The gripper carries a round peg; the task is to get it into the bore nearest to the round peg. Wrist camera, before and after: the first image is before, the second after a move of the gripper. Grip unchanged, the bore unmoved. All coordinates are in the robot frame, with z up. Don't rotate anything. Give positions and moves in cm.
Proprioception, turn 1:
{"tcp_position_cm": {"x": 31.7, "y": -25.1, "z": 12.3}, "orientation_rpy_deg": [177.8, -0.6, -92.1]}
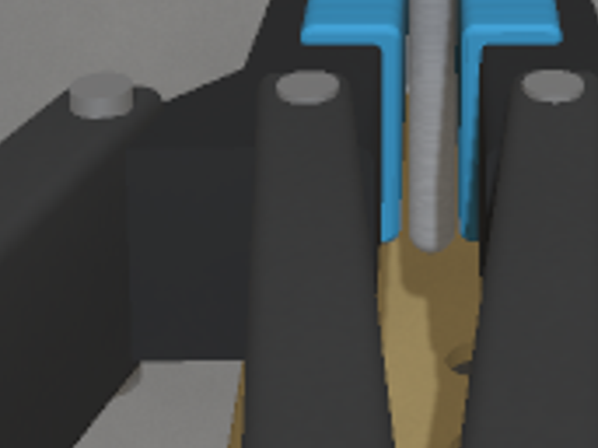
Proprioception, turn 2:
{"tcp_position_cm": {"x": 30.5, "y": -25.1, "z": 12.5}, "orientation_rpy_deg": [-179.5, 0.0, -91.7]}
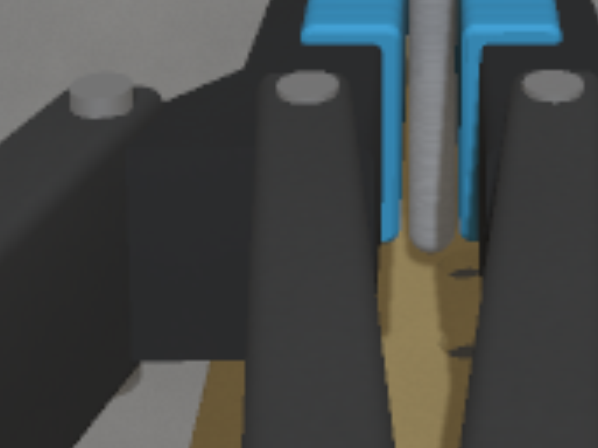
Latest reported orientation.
[-179.5, 0.0, -91.7]
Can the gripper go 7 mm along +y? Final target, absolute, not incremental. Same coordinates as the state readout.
{"x": 30.5, "y": -24.4, "z": 12.5}
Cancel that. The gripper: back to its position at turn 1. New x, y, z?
{"x": 31.7, "y": -25.1, "z": 12.3}
